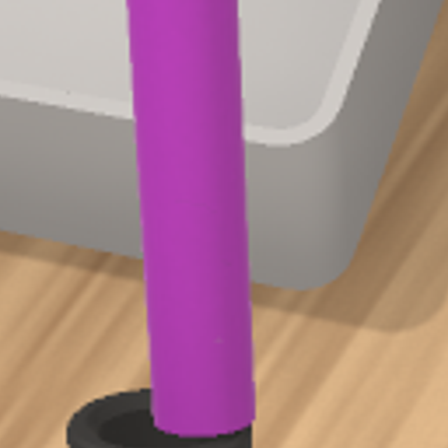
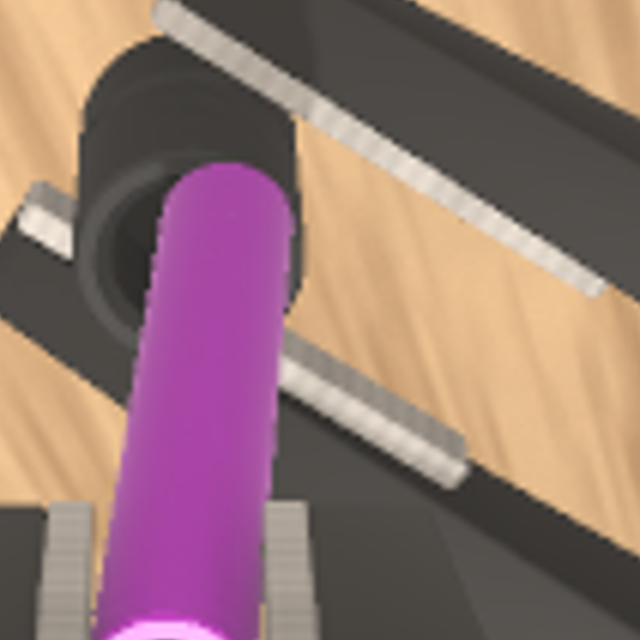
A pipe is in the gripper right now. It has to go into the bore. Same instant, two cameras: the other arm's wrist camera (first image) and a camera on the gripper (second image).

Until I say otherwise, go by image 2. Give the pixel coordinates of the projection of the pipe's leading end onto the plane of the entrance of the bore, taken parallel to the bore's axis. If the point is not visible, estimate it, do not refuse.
(226, 220)
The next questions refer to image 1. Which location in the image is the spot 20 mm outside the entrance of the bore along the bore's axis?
(156, 171)
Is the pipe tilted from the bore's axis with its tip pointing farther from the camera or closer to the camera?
closer
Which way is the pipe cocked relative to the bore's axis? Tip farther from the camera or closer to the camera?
closer
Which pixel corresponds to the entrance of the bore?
(159, 420)
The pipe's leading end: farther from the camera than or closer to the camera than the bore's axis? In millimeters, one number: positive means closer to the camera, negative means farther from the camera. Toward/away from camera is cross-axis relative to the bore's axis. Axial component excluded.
0.5
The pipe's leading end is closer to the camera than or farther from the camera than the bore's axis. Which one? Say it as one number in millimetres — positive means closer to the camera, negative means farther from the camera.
0.5
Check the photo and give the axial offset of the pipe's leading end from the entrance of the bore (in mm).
0.4 mm
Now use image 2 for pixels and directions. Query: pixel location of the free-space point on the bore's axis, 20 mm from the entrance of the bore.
(189, 401)
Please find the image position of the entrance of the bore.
(188, 261)
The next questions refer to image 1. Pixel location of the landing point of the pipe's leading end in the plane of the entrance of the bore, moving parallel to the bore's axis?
(204, 422)
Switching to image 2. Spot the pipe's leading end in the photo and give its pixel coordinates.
(226, 223)
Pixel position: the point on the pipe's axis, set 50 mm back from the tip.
(174, 639)
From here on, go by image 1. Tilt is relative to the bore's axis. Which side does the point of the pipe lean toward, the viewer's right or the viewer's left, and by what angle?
The viewer's right, 3°
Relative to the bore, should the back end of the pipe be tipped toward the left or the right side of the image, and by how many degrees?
Toward the right side, 3 degrees
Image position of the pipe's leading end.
(204, 417)
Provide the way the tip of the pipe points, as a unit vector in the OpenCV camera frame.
[0.07, 0.92, 0.38]
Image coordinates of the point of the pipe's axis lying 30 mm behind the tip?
(183, 27)
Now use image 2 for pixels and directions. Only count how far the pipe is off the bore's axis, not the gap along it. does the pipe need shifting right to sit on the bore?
no
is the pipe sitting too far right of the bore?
yes
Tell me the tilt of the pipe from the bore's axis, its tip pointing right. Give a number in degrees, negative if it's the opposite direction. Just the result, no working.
4
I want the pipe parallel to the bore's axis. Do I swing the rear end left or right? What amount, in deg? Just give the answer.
right, 4 deg
